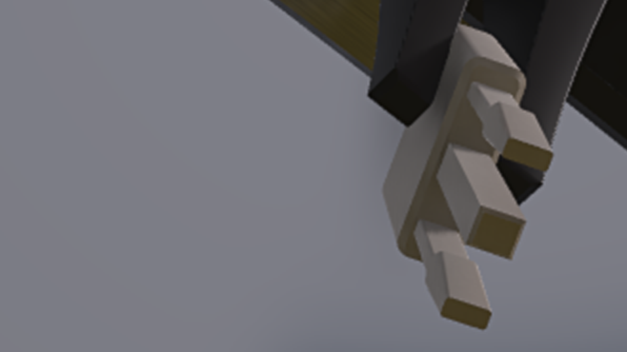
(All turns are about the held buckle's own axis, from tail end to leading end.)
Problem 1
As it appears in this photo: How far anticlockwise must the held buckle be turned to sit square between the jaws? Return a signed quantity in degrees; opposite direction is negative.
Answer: -19

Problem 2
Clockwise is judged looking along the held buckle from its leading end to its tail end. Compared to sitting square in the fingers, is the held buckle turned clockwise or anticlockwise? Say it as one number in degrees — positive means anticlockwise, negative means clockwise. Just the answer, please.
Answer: 19

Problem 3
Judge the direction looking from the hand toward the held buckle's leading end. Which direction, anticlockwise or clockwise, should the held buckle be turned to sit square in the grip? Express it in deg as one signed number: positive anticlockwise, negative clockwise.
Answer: 19
